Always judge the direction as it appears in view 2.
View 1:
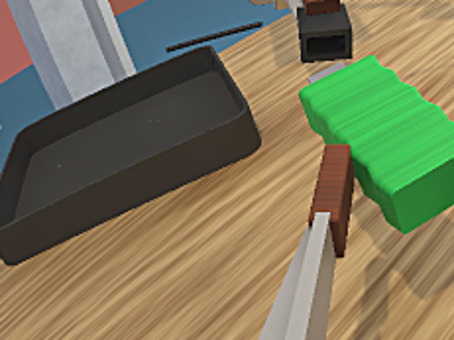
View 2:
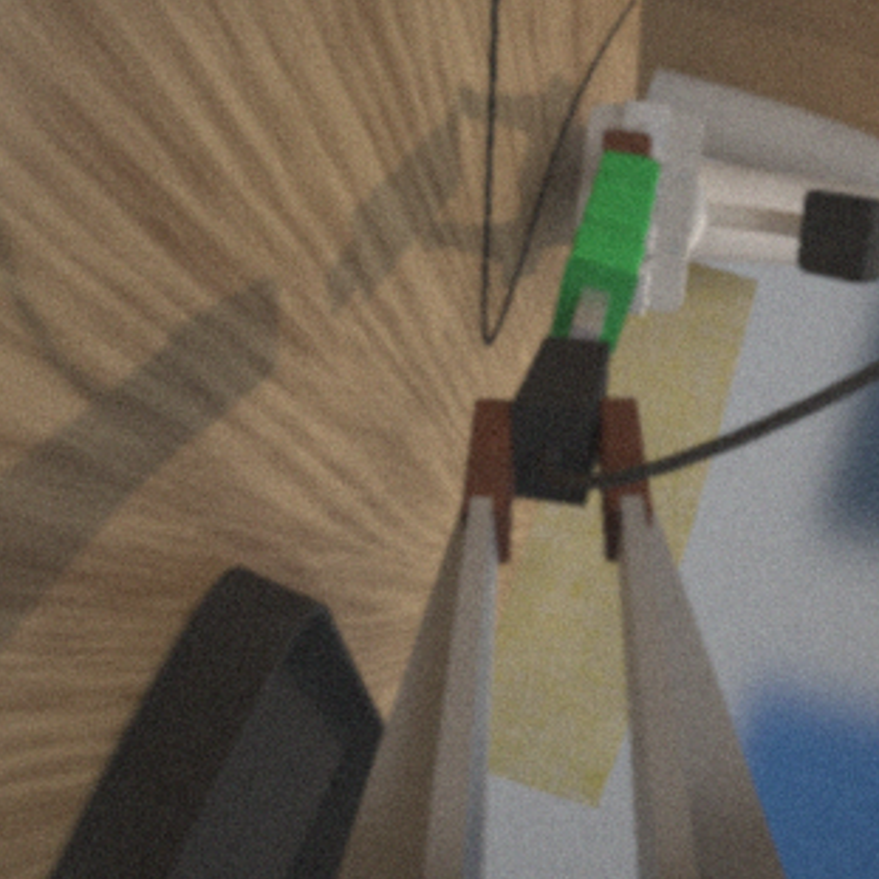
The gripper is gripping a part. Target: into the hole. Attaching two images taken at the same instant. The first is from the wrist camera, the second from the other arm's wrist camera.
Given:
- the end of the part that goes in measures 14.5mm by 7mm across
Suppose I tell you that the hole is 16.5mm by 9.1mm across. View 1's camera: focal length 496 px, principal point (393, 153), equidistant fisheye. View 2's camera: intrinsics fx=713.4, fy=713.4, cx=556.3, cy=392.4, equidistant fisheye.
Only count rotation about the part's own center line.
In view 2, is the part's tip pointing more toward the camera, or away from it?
toward
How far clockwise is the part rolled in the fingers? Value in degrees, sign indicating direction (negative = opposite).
11
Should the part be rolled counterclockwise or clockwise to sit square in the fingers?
counterclockwise
